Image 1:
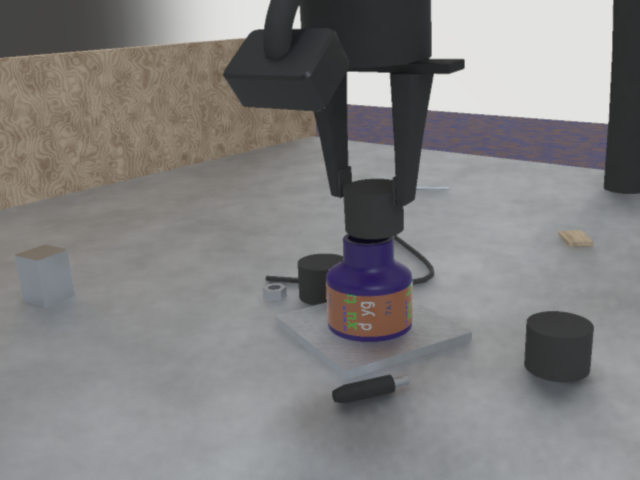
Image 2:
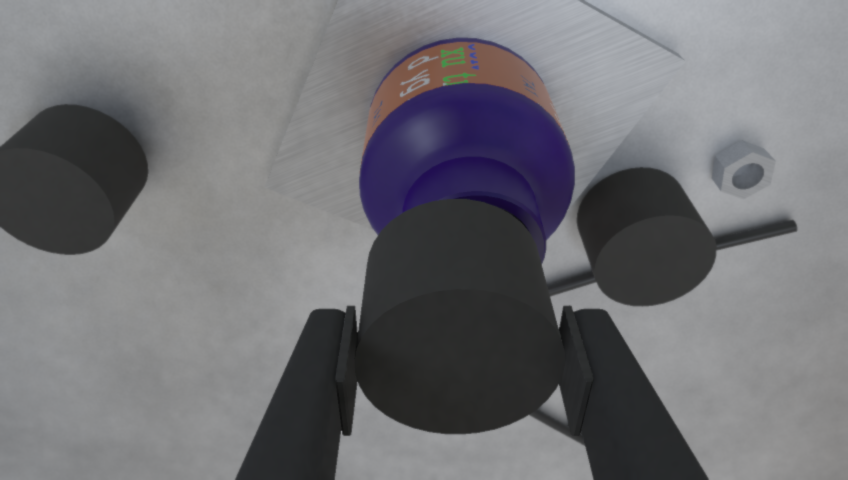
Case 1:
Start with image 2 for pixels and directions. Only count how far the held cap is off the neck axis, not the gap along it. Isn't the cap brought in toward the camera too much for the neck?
Yes
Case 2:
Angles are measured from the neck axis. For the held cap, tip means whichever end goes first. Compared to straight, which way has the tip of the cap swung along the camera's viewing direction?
Away from the camera
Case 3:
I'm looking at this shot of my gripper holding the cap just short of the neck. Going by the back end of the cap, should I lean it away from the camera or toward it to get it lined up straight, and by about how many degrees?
Away from the camera, 2°
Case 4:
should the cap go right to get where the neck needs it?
yes
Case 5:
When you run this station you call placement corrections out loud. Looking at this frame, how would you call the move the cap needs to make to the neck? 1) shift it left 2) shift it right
2
